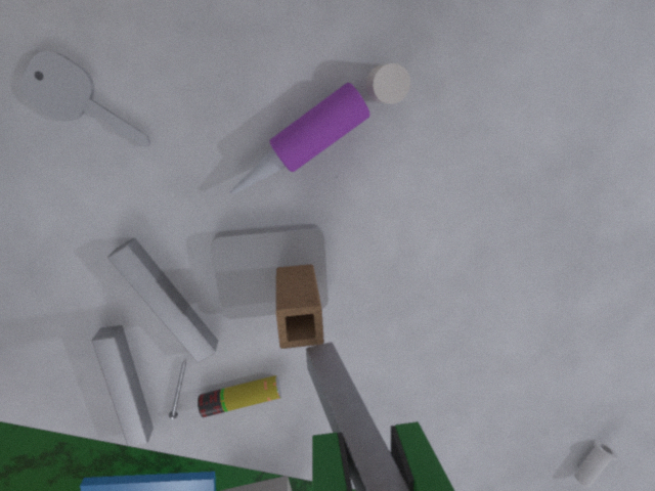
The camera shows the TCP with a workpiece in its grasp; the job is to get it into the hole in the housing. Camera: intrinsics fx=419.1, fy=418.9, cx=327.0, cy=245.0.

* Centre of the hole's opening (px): (300, 327)
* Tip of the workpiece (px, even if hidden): (319, 355)
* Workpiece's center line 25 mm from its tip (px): (336, 392)
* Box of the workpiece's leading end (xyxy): [306, 341, 332, 368]
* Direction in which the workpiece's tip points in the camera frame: [-0.30, -0.39, 0.87]

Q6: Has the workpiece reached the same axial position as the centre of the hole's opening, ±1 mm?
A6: No
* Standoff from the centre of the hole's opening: 4.4 mm
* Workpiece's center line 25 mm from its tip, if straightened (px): (325, 391)
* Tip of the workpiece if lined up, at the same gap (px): (301, 333)
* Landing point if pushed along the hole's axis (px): (318, 349)

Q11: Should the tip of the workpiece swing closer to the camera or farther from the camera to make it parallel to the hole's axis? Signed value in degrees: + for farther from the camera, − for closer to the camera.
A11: 4

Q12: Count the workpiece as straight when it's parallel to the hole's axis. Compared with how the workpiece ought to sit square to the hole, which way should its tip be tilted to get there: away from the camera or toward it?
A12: Away from the camera

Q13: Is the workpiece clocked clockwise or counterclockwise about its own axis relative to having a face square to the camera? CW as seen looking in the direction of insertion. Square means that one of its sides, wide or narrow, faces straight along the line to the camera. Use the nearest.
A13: Clockwise

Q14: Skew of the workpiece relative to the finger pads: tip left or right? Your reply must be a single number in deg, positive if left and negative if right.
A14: 11

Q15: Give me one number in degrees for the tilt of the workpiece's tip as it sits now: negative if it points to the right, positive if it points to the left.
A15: +11°

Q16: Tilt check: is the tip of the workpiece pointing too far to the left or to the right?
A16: left

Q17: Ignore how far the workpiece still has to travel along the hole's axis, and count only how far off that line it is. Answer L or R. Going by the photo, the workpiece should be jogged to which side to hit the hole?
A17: L

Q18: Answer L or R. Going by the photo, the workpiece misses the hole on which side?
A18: R

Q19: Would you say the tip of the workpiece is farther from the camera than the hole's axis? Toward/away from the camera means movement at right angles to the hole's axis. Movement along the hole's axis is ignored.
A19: Yes

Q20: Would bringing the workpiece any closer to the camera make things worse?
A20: No
